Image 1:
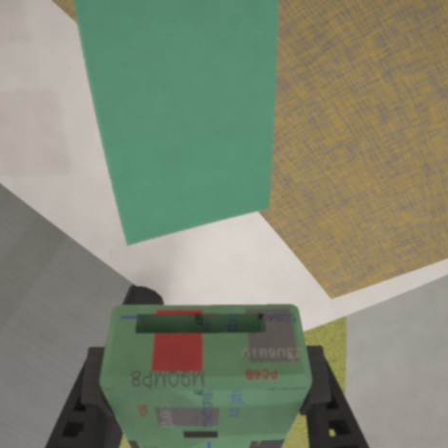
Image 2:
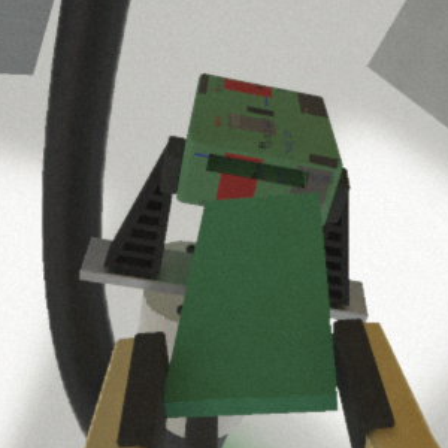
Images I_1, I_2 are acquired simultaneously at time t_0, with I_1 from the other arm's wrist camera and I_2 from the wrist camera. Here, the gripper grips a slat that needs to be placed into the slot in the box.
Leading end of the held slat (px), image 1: (197, 219)
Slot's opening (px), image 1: (200, 323)
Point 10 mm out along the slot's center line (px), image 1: (199, 298)
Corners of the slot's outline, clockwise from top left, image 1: (137, 313), (263, 313), (266, 332), (135, 333)
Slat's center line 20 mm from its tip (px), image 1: (190, 139)
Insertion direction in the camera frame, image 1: [-0.01, 0.68, 0.74]
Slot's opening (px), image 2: (258, 171)
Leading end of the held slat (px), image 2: (262, 203)
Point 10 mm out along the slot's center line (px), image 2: (258, 185)
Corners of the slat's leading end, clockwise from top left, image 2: (205, 200), (319, 191), (320, 206), (208, 214)
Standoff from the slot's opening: 30.1 mm
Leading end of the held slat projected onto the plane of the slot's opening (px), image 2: (260, 156)
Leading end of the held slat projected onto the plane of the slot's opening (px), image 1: (199, 307)
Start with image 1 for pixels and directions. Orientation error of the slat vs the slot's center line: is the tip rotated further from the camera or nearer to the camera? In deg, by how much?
Further, 2°
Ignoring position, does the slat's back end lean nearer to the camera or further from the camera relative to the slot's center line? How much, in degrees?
Nearer, 2°
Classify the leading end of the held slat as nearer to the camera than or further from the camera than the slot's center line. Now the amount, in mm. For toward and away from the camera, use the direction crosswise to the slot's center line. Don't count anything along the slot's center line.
Further, 5.5 mm
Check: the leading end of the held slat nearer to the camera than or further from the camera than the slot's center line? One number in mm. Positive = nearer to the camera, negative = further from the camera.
-5.5
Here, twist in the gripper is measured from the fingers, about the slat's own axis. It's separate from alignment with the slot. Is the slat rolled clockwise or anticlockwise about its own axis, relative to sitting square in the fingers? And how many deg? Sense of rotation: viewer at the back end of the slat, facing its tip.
Anticlockwise, 5°
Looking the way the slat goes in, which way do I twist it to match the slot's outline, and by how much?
Clockwise, 19°
